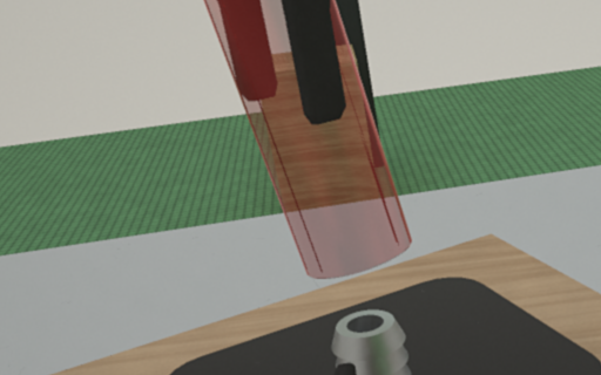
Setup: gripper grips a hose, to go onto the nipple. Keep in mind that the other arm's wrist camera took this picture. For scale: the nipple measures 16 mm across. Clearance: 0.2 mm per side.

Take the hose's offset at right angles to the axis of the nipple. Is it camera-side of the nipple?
Yes.
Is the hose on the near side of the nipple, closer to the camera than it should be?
Yes
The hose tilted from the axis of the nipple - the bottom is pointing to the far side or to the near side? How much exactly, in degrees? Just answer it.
Near side, 7°
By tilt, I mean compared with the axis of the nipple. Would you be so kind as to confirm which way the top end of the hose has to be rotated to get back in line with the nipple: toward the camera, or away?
Toward
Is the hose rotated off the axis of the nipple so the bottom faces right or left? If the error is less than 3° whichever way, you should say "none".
Right
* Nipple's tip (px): (365, 323)
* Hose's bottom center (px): (359, 256)
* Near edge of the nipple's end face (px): (367, 336)
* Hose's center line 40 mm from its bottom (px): (289, 54)
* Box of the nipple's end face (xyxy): [336, 309, 394, 337]
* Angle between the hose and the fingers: 11°
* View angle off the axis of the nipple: 63°
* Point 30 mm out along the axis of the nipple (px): (340, 190)
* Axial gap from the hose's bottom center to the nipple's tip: 17.4 mm
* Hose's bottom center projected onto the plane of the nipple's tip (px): (373, 332)
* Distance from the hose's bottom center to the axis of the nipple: 4.9 mm
